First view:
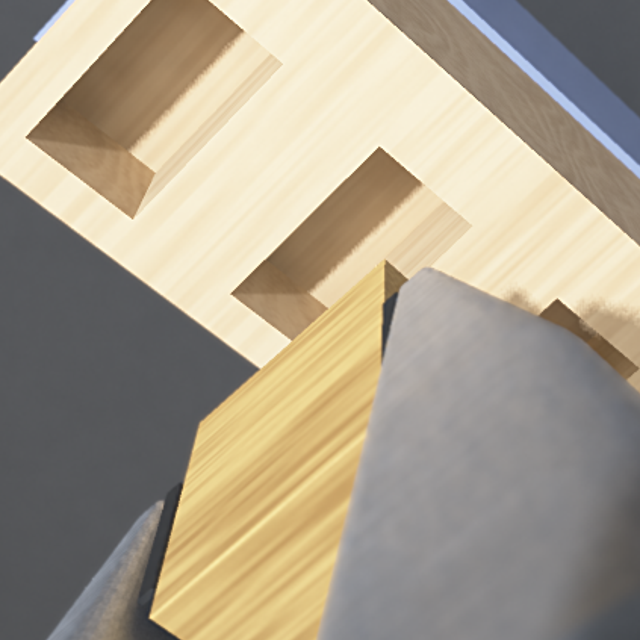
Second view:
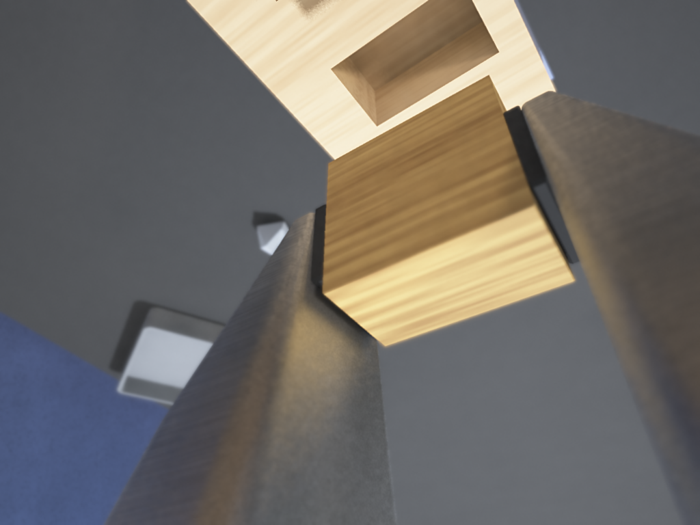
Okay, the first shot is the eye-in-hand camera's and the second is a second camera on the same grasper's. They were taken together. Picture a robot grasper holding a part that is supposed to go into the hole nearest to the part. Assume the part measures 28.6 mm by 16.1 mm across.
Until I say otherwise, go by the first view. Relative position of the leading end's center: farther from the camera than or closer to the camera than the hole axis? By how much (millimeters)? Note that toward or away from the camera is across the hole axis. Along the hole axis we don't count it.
Closer, 1 mm
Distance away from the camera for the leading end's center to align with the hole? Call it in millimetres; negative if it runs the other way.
1
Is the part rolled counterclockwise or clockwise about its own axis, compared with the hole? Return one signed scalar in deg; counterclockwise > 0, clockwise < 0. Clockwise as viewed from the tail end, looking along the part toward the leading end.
-2
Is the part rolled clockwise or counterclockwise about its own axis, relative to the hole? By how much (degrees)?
Clockwise, 2 deg
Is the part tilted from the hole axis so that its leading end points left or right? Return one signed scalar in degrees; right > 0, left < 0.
0
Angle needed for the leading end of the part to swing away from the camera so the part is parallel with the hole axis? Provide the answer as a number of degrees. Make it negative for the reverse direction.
0
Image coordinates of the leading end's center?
(343, 385)
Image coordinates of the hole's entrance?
(351, 260)
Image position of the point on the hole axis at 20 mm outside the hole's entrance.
(345, 340)
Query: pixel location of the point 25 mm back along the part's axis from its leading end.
(332, 550)
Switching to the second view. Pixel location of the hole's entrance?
(413, 60)
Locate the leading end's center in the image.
(426, 156)
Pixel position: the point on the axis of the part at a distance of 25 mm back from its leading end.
(444, 271)
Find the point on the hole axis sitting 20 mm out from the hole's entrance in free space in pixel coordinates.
(423, 115)
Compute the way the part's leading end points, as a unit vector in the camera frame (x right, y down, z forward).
[0.00, -0.75, 0.66]
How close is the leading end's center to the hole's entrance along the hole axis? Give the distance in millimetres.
31 mm
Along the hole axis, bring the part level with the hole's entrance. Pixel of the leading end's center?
(411, 64)
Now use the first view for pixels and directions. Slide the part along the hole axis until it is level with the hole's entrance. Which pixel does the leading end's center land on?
(352, 253)
